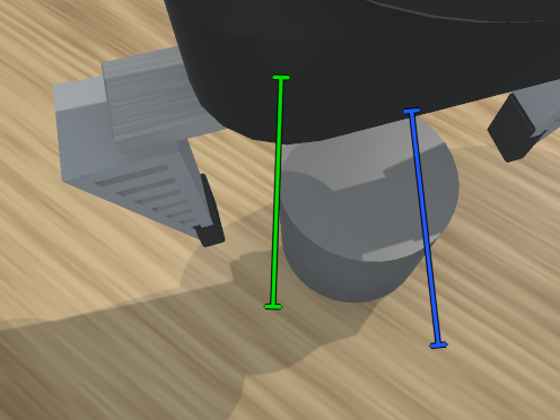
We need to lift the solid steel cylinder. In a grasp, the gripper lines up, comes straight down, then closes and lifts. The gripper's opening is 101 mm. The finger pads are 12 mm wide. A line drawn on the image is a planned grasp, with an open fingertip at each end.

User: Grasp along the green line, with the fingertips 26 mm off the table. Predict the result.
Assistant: It slips out as the fingers close.
